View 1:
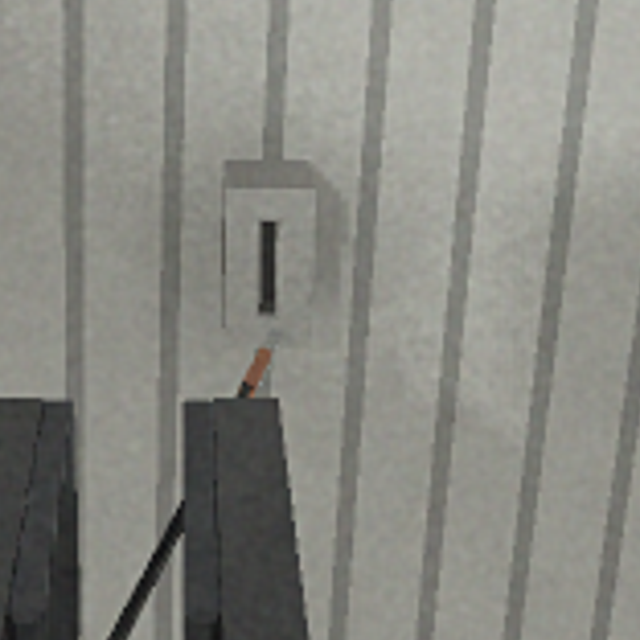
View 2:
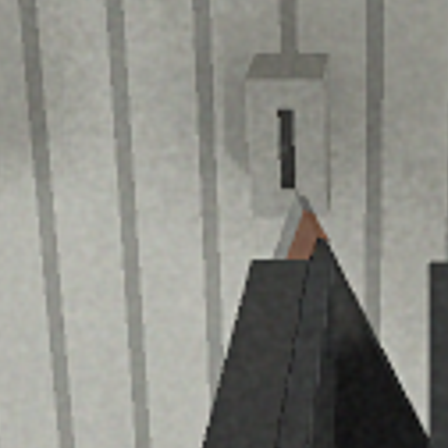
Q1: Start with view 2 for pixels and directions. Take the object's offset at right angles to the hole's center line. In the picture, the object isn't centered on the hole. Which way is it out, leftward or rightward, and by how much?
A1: Rightward, 1.7 mm
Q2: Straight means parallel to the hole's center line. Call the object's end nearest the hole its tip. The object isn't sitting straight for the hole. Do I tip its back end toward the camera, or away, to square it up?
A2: Away
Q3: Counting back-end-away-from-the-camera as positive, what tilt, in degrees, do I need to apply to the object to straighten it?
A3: 5 degrees
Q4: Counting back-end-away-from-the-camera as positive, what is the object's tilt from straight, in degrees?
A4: -5 degrees
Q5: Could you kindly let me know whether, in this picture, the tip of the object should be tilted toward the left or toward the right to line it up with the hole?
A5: The tip should be tilted toward the right.
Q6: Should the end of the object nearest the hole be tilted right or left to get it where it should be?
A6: right
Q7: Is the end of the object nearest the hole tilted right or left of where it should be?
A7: left
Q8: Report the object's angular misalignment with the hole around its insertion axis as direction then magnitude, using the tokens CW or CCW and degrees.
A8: CW 22
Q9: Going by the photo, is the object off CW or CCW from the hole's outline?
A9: It's off 22° CW.
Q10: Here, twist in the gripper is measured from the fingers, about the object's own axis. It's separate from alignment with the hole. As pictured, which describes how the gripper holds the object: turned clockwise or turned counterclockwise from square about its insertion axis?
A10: It's held turned clockwise from square.
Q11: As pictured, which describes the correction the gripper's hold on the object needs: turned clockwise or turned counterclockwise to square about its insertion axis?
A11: It needs to be turned counterclockwise.
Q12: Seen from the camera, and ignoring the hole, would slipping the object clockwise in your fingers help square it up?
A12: No
